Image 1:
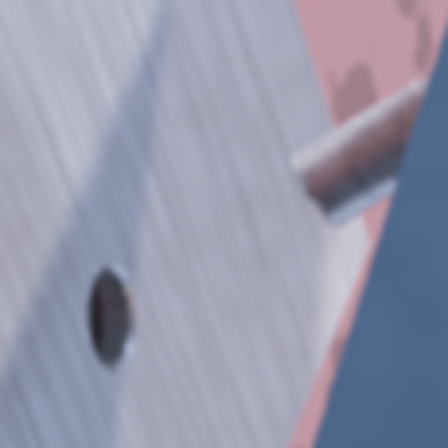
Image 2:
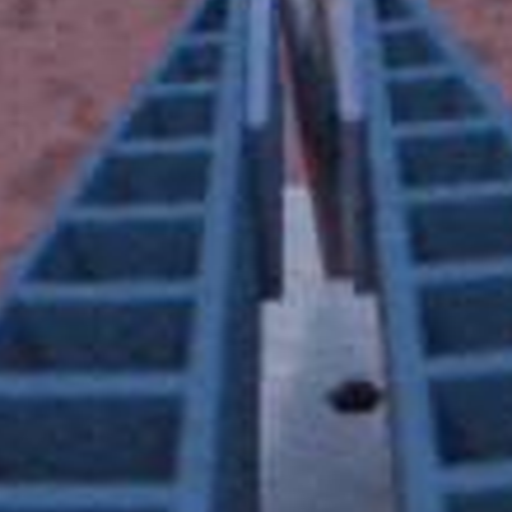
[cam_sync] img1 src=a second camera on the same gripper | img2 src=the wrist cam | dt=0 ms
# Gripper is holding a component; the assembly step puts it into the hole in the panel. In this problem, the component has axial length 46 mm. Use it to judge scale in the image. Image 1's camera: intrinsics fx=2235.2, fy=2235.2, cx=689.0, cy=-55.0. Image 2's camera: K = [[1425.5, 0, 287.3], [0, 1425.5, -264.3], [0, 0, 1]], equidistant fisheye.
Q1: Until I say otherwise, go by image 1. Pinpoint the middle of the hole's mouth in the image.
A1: [112, 317]
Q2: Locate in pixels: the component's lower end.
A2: [311, 194]
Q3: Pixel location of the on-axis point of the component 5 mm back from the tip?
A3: [390, 145]
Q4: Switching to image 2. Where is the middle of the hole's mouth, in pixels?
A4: [355, 396]
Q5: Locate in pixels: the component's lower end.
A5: [345, 277]
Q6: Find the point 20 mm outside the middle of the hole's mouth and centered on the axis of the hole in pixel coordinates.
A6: [344, 236]
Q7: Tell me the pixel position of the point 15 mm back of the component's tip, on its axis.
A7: [321, 129]
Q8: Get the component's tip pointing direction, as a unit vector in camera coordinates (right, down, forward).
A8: [0.16, 0.96, -0.25]
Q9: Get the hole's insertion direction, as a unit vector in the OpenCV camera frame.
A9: [0.07, 0.96, 0.27]
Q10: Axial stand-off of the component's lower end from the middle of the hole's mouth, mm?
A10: 10.1 mm
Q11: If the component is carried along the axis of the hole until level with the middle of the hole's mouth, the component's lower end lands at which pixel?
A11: [351, 353]
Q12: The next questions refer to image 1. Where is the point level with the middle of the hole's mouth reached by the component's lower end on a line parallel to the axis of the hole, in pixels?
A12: [137, 209]
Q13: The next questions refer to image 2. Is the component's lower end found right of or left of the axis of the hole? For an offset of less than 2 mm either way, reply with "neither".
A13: neither
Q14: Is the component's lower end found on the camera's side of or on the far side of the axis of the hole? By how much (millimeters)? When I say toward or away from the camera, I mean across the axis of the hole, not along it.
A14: 6.7 mm to the far side
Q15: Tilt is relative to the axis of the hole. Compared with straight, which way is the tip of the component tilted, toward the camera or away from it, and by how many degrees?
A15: Toward the camera, 30°
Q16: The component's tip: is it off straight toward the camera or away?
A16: Toward, by 30°.
